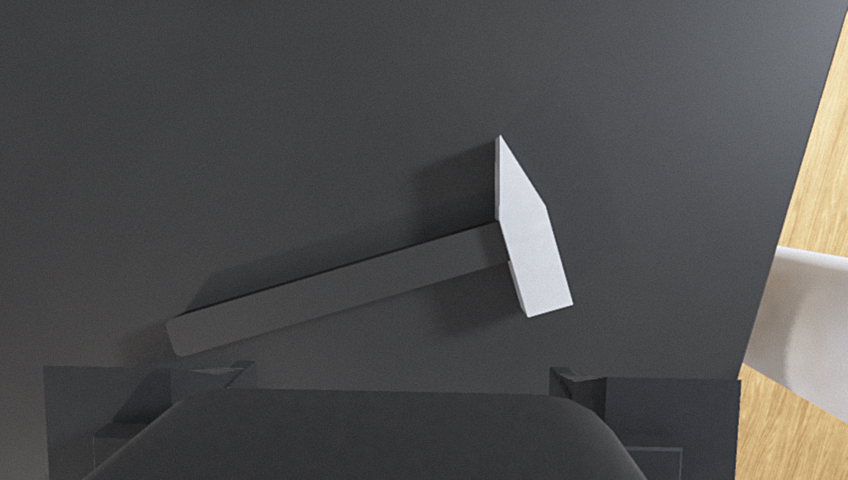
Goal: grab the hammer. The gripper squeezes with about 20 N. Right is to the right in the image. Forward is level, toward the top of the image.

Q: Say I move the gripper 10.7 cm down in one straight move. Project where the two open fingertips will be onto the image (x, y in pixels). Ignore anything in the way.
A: (330, 300) and (504, 303)

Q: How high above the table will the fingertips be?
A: 0.8 cm

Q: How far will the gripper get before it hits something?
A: About 9.6 cm
